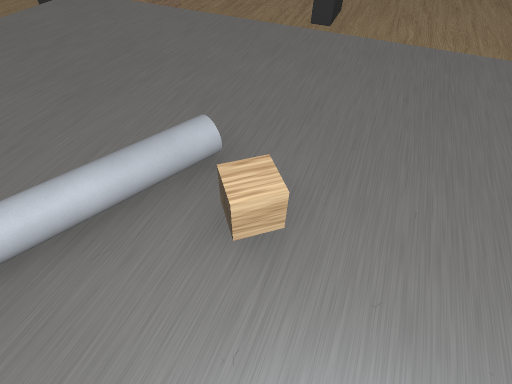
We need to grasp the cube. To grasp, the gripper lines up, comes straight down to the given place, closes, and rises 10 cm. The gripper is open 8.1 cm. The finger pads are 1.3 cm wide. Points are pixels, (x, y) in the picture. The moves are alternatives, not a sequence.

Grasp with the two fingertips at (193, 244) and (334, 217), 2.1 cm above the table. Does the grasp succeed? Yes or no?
No

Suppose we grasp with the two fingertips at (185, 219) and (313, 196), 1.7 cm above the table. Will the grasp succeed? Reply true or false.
true

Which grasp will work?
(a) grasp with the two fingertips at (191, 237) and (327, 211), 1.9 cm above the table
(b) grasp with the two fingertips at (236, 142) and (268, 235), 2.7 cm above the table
(b)
